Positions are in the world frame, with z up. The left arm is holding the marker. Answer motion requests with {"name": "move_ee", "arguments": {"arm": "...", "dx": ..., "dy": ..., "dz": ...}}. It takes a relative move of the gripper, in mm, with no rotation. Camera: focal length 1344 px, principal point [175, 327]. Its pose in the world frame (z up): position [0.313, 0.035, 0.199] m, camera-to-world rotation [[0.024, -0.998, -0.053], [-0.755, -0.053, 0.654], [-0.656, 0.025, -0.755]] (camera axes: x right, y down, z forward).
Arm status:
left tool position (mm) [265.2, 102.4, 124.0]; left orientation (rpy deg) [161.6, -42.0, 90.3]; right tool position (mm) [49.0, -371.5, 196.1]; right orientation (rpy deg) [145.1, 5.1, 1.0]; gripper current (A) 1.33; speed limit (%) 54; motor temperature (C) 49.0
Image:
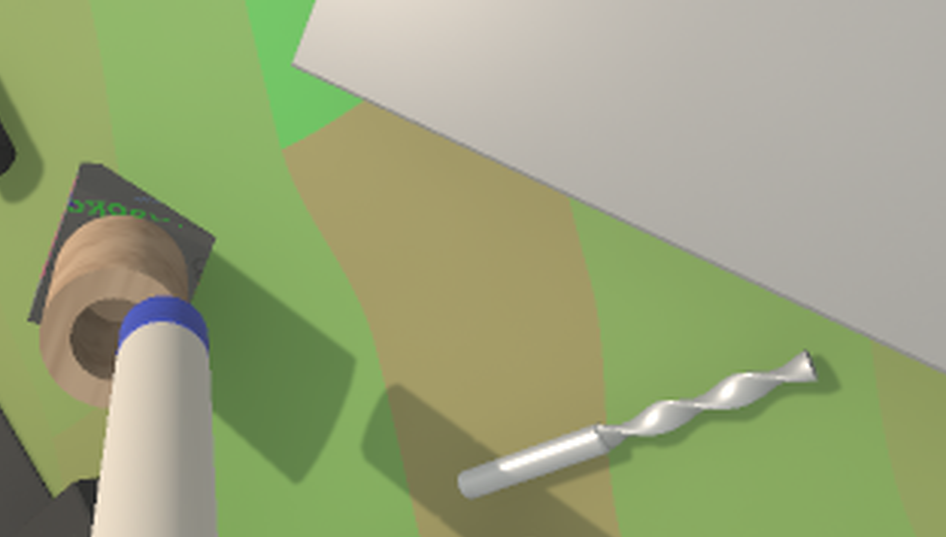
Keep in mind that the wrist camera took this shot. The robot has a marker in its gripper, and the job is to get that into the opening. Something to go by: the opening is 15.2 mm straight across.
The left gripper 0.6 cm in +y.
{"name": "move_ee", "arguments": {"arm": "left", "dx": 0.0, "dy": 6.0, "dz": 0.0}}
